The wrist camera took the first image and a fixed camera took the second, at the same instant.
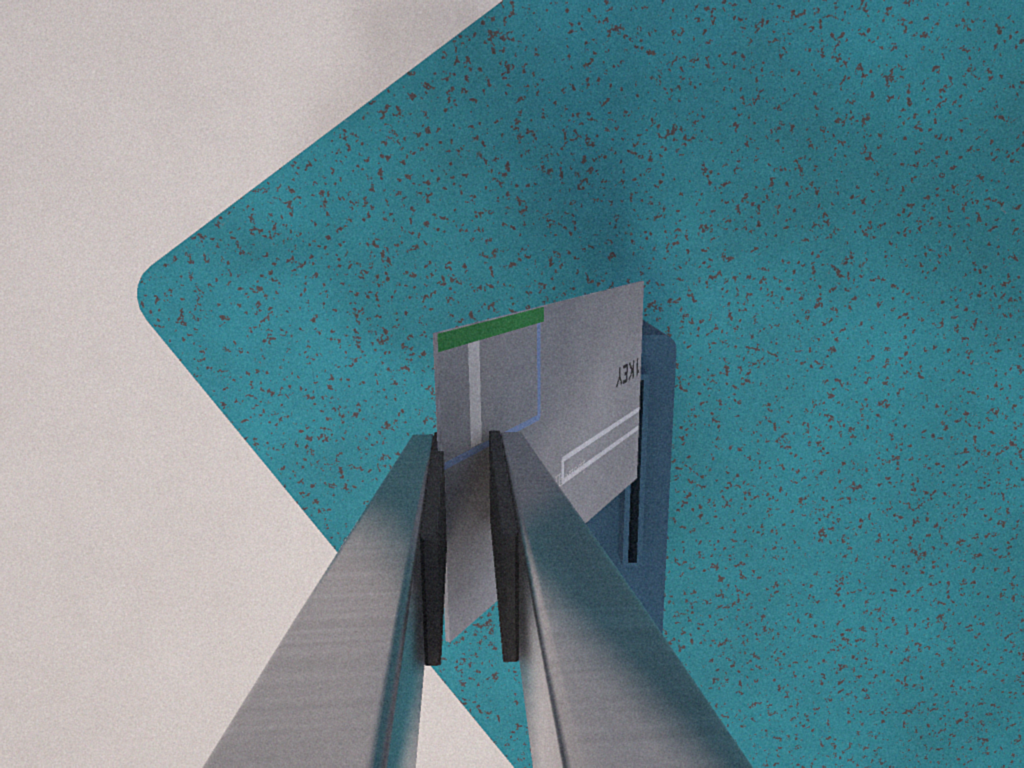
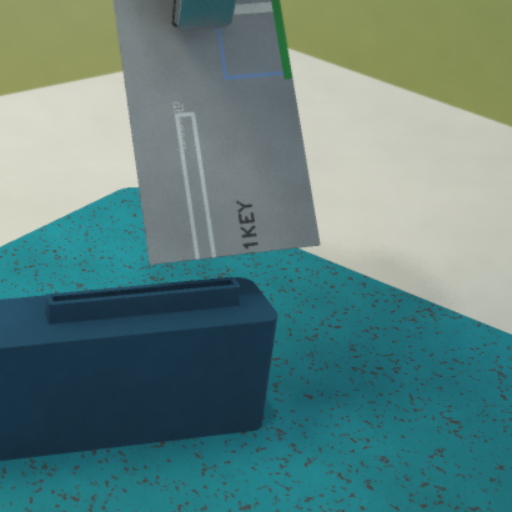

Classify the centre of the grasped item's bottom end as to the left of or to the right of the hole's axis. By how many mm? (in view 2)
Right, 26.0 mm
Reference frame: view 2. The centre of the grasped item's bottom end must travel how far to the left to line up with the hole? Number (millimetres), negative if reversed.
26.0
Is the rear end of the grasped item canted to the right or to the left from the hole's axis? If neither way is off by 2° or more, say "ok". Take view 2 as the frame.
Left
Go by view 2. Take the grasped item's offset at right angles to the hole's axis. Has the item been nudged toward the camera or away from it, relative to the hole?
Away from it
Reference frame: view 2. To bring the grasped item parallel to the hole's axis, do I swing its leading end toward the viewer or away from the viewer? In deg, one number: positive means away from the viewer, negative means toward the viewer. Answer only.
30
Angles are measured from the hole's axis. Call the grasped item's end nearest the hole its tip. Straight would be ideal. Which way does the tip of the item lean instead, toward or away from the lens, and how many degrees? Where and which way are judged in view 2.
Toward the lens, 30°
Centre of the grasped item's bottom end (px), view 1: (638, 382)
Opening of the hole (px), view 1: (635, 474)
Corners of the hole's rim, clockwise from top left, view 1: (634, 379), (644, 379), (636, 562), (627, 563)
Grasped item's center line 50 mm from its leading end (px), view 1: (548, 435)
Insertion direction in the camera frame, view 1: [-0.02, -0.23, 0.97]
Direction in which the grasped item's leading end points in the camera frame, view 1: [0.53, -0.22, 0.82]
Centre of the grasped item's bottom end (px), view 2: (236, 255)
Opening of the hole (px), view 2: (143, 290)
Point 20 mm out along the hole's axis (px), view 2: (147, 232)
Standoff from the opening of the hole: 8.3 mm
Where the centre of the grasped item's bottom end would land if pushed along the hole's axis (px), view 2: (233, 278)
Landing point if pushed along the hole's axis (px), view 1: (632, 376)
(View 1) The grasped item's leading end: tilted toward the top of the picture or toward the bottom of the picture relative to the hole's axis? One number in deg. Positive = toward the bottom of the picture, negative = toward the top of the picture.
-2
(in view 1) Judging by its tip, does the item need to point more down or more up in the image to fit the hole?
down
